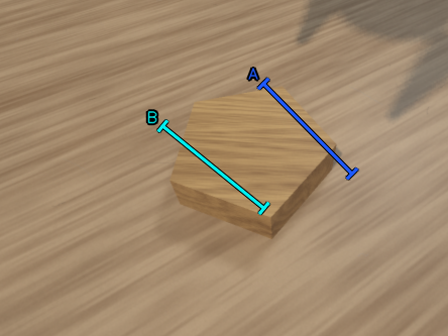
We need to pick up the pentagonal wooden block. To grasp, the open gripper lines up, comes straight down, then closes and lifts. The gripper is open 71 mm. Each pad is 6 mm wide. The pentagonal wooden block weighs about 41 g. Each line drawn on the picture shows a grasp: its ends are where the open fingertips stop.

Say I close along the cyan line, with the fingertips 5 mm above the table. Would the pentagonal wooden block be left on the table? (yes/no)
yes
